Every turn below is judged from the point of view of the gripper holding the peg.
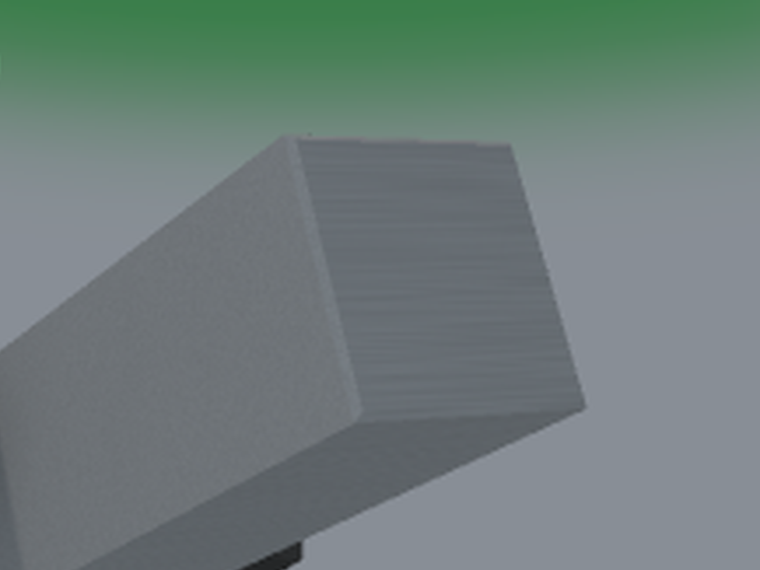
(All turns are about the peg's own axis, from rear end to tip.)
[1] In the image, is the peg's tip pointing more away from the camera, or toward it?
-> Toward
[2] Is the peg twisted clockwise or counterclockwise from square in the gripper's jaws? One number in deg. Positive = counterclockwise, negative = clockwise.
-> -17
